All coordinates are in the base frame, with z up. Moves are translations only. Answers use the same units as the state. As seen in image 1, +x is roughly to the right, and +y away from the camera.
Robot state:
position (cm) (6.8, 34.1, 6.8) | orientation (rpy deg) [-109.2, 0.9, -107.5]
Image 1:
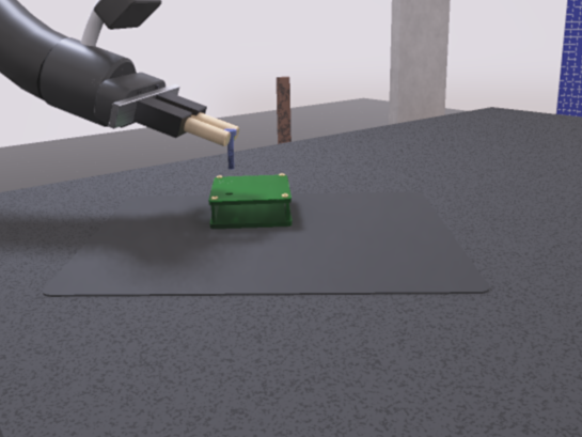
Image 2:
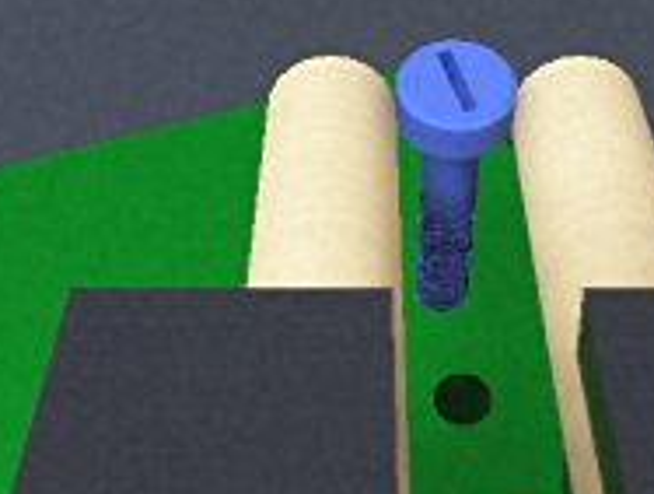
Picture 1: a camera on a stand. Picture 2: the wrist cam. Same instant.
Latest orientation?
[-109.2, 0.9, -107.5]
